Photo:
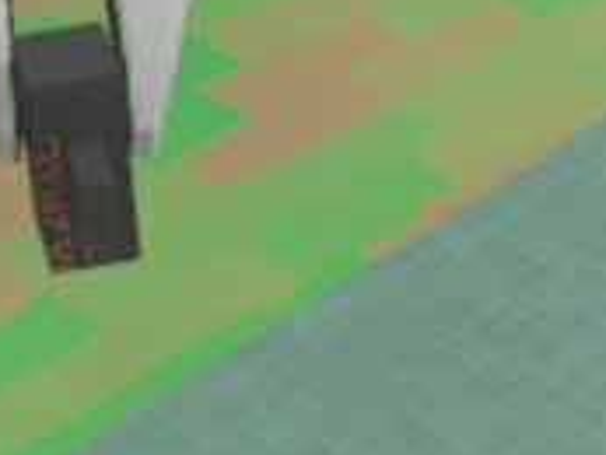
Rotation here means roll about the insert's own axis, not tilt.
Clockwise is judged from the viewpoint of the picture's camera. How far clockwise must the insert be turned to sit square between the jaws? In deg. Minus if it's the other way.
7

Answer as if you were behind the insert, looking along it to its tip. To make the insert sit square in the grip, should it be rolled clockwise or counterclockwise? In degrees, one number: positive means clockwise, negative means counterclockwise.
-7
